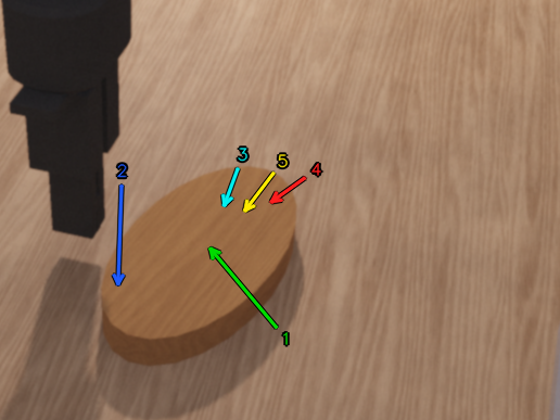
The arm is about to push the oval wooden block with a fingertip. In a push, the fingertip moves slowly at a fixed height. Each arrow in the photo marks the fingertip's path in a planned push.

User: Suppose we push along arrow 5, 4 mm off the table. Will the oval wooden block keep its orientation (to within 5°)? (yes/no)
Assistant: yes
